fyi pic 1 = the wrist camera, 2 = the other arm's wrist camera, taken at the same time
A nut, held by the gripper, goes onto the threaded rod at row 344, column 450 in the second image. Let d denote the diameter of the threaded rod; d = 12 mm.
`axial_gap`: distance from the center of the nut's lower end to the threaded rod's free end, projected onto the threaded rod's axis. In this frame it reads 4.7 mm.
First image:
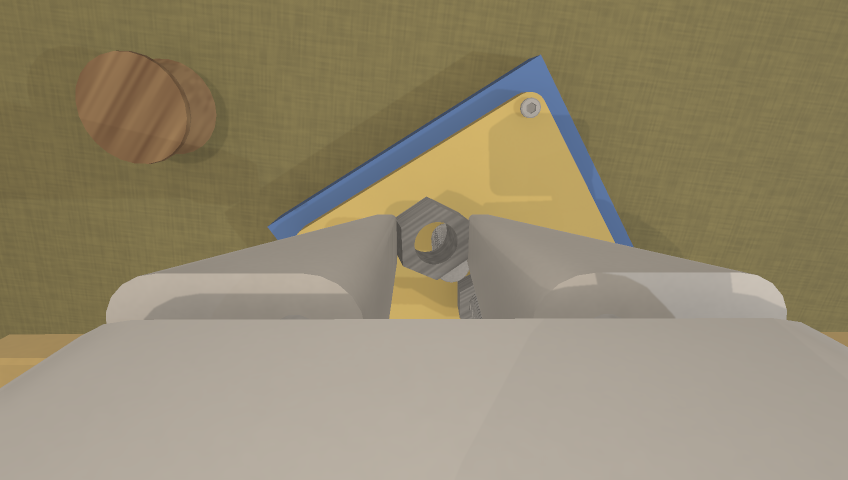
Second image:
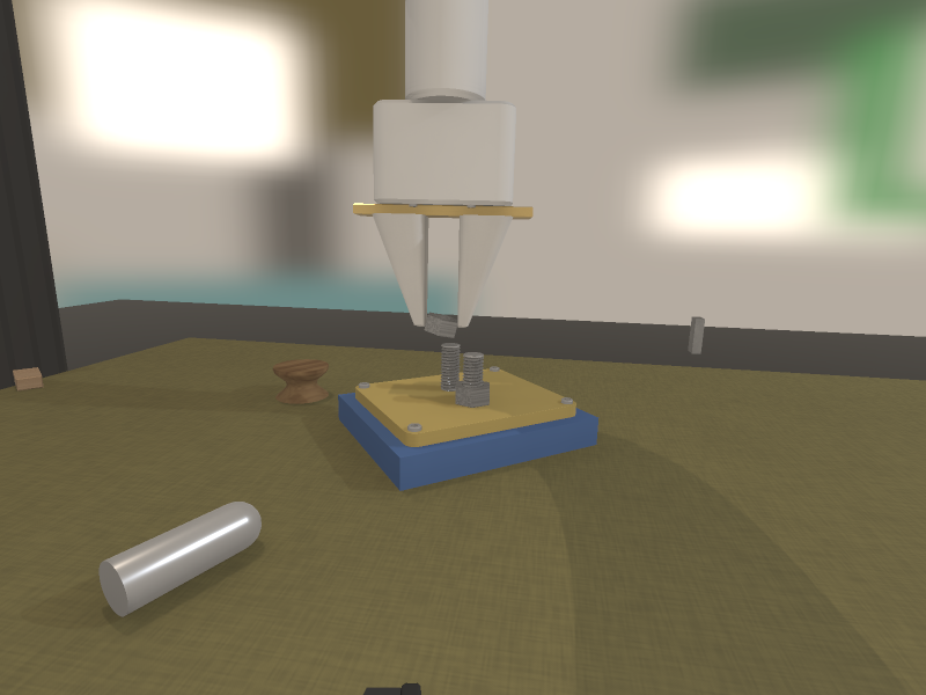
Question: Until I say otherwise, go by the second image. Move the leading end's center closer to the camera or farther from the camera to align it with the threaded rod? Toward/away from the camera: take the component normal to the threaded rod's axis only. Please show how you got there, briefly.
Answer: The second image: leading end at [439, 332], threaded rod at [450, 344]
The first image: leading end at [427, 232], threaded rod at [451, 266]
Let g be the gap along the axis, d the offset away from the second image's camera, and s the offset to the right in the second image
s ≈ -7.0 mm
In the second image it looks 7.4 mm out along the axis: 0.98 g + 0.21 d = 7.4
In the first image it looks -11.2 mm out along the axis: 0.4 g - 0.91 d + 0.1 s = -11.2
Solving: g = 4.6 mm, d = 13.6 mm
Answer: Closer
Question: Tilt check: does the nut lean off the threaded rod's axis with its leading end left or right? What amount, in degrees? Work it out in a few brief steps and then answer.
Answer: Leading end at [439, 332]
10 mm back along its center line: [443, 317]
If it were straight, that would be at [439, 317]
The difference has a component of 3.8 px right
At about 1.59 px/mm, that's 3.8 / 1.59 = 2.4 mm
Its tail end leans asin(2.4 / 10) = 14° that way, so its leading end points left
Answer: 14° left
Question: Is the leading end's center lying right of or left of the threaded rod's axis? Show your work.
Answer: Leading end at [439, 332], threaded rod at [450, 344]
Gap along the axis ≈ 4.7 mm
Pushed straight on, it lands at [439, 340]
Its miss has a component of 11.2 px left
Scale that way ≈ 1.61 px/mm
Offset = 11.2 / 1.61 = 7.0 mm
Answer: Left
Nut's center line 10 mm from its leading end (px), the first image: [436, 243]
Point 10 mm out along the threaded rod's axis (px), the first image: [454, 279]
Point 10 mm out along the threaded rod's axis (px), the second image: [451, 328]
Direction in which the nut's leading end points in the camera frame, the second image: [-0.26, 0.94, 0.21]
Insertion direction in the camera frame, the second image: [-0.02, 0.98, 0.22]
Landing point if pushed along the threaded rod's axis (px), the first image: [426, 227]
